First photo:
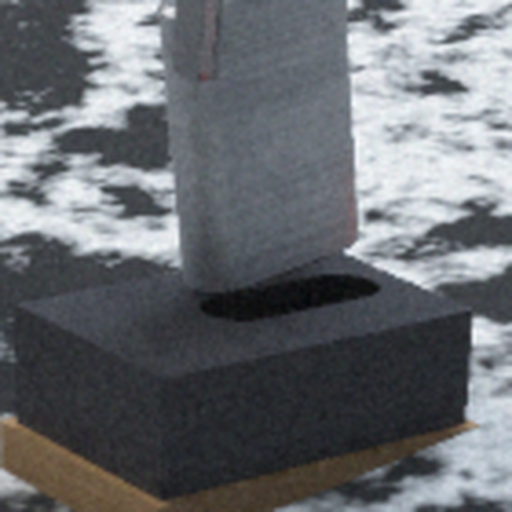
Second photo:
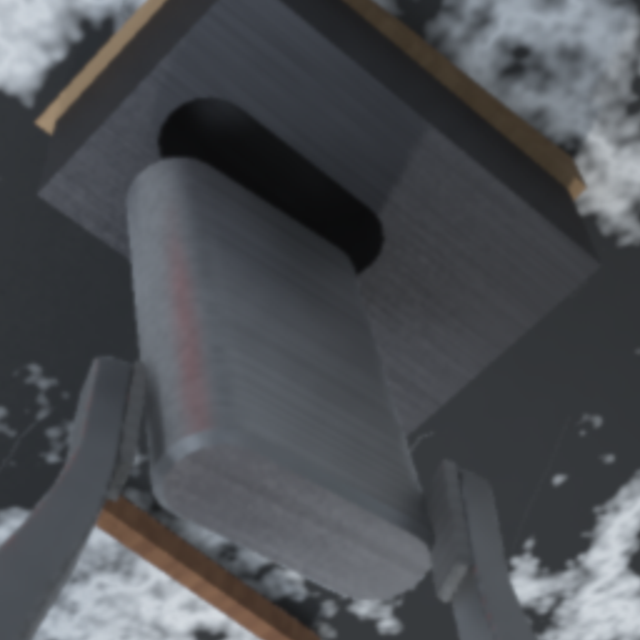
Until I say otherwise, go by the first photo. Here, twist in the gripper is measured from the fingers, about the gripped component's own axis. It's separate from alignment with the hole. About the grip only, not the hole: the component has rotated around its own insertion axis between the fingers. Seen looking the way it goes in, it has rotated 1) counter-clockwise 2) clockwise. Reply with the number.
2
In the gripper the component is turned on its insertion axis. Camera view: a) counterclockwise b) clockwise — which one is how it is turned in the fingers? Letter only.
b
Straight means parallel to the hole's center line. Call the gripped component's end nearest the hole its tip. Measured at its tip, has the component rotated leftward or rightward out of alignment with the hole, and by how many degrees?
Rightward, 6°
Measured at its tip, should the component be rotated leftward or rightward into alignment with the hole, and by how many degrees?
Leftward, 6°
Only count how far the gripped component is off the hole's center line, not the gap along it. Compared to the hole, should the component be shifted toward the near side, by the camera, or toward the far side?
Toward the near side, 5.4 mm.
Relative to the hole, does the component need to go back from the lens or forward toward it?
Forward toward the lens, 5.4 mm.
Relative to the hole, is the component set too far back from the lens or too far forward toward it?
Too far back from the lens, 5.4 mm.
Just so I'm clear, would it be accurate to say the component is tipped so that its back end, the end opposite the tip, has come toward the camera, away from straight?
Yes
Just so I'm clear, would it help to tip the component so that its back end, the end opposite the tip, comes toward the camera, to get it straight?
No
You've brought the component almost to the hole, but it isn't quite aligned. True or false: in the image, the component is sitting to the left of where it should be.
True
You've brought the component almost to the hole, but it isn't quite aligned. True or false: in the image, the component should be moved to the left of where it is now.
False
